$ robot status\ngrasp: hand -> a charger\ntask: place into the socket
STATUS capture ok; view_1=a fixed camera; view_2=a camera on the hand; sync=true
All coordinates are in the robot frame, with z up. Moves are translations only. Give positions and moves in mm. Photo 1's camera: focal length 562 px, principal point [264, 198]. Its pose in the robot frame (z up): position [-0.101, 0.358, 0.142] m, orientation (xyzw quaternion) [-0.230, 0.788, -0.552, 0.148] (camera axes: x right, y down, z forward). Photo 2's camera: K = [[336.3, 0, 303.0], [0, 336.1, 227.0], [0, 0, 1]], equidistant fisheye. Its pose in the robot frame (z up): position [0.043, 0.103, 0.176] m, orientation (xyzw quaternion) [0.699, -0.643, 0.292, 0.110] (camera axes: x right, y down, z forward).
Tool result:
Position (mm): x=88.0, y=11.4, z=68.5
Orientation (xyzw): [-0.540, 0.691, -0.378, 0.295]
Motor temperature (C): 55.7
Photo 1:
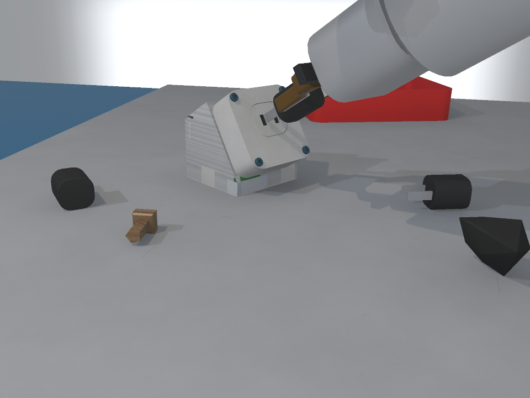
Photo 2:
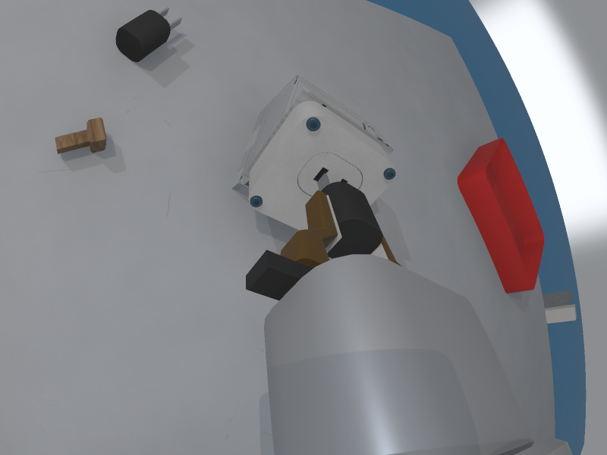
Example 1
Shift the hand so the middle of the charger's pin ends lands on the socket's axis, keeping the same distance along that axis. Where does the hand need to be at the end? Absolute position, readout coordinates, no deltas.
x=88.0, y=11.5, z=68.5
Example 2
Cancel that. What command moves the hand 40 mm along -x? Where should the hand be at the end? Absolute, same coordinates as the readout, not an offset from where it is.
x=48.0, y=11.4, z=68.5
